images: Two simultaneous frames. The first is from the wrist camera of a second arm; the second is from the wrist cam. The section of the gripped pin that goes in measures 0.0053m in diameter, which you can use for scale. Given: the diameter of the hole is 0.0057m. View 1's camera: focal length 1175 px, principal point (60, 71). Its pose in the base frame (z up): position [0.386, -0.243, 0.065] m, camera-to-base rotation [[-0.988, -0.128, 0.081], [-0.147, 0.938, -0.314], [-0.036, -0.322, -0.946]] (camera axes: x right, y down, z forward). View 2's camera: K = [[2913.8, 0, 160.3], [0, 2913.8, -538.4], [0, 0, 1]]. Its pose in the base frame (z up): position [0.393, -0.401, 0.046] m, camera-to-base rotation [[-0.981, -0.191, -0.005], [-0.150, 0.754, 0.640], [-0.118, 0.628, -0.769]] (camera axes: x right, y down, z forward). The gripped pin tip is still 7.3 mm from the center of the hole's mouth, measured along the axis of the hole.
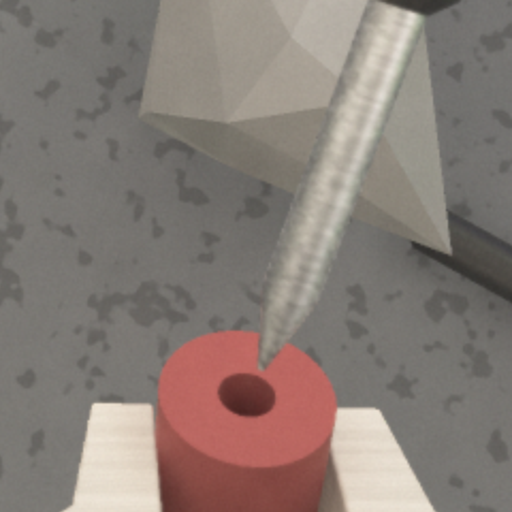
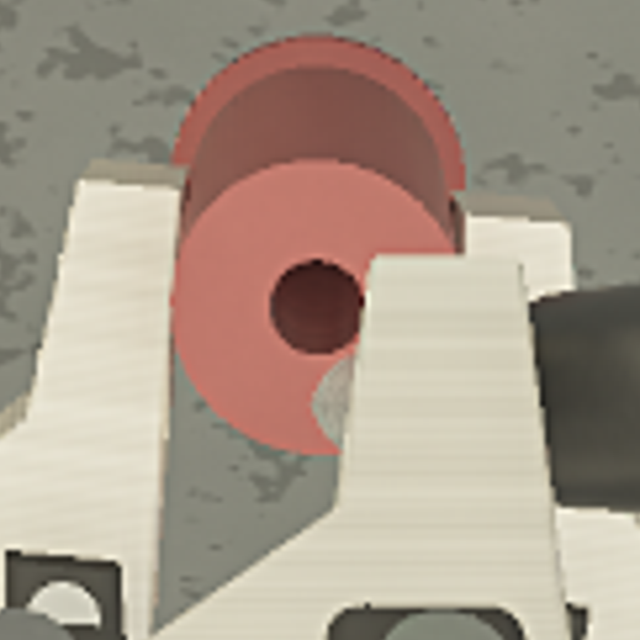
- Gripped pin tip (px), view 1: (261, 368)
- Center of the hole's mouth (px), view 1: (246, 394)
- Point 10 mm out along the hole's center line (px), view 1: (256, 321)
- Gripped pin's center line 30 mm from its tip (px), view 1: (373, 70)
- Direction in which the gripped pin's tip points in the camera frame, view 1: [-0.30, 0.93, 0.20]
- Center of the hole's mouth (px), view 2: (317, 307)
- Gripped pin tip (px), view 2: (317, 406)
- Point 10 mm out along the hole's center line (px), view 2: (317, 360)
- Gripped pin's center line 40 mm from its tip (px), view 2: (594, 398)
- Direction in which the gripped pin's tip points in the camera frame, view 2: [-0.26, 0.31, 0.92]
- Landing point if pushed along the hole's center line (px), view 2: (317, 365)
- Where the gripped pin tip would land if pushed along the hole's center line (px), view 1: (253, 422)
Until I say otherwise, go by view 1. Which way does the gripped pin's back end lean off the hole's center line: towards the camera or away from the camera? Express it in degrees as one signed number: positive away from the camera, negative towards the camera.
23
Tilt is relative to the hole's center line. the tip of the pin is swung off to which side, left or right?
left
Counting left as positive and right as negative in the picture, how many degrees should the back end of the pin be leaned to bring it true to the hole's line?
12°
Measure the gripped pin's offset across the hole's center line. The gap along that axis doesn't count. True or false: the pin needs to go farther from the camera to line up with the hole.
True
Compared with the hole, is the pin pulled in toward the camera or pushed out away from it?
Pulled in
